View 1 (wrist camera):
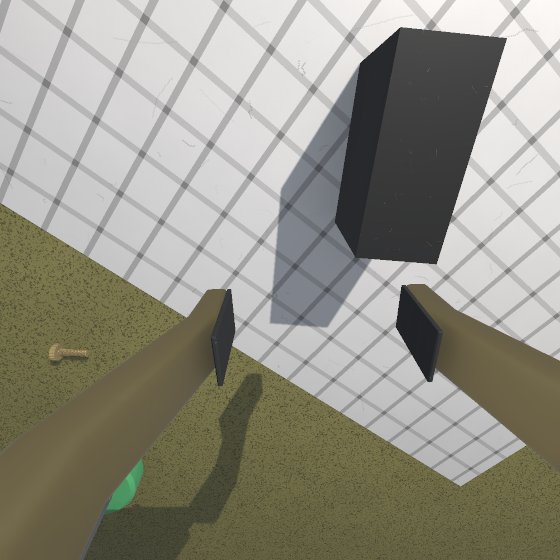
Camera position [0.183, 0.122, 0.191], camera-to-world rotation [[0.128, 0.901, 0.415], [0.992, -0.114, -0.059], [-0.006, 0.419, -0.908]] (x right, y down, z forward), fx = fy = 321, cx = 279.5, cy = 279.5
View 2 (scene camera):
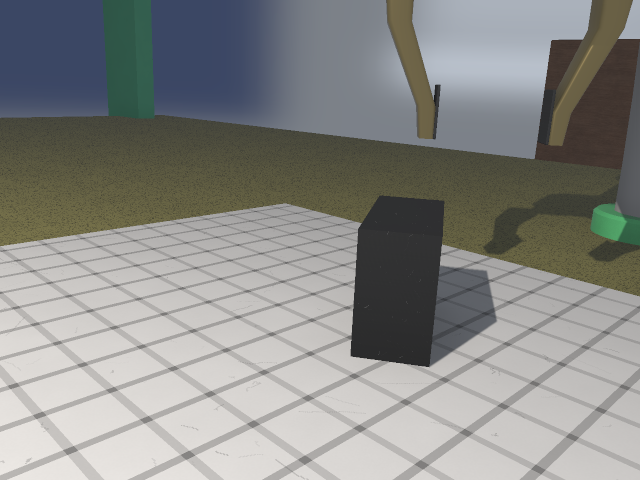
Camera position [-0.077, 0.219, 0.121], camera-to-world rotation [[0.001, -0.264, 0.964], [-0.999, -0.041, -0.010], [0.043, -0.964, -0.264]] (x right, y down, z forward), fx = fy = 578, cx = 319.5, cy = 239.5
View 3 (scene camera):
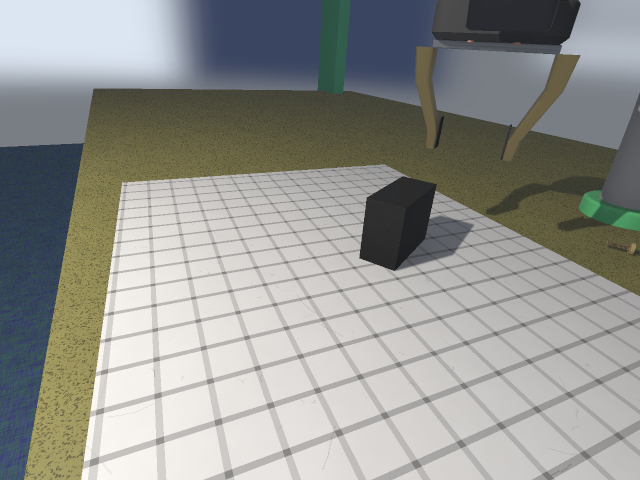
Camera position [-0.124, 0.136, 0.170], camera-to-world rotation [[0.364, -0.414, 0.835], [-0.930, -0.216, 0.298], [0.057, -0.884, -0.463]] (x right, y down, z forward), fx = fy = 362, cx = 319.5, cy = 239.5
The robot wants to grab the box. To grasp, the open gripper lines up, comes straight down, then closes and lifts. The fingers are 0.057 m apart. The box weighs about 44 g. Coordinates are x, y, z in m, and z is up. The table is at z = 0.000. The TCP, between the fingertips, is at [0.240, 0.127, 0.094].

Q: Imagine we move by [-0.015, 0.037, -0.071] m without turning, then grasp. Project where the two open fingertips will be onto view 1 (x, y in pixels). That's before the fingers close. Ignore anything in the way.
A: [316, 210] and [426, 206]

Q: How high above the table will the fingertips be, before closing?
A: 0.023 m

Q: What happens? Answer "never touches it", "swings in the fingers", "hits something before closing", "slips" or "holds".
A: holds
